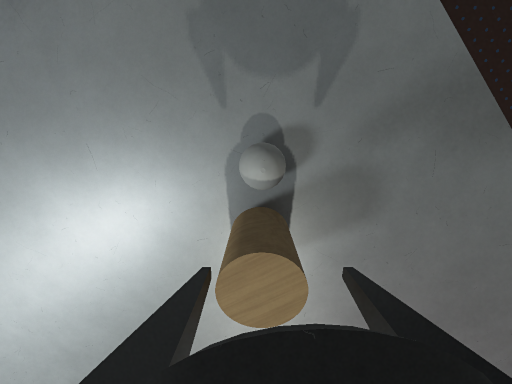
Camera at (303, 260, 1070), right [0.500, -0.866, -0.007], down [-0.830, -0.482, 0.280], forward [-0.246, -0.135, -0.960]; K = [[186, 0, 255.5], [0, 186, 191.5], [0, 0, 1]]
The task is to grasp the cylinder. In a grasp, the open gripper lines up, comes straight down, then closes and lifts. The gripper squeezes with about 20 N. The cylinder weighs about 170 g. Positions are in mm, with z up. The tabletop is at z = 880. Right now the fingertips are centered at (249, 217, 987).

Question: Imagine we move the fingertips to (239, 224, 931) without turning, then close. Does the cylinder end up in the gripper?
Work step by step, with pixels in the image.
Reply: Open fingertips: (214, 230) and (298, 230)
Their height above the table: 51 mm
Way in: clear.
The fingers overlap it by 33 mm from their tips.
They meet a corner or a slope.
That's too steep for friction to hold.
Answer: No.
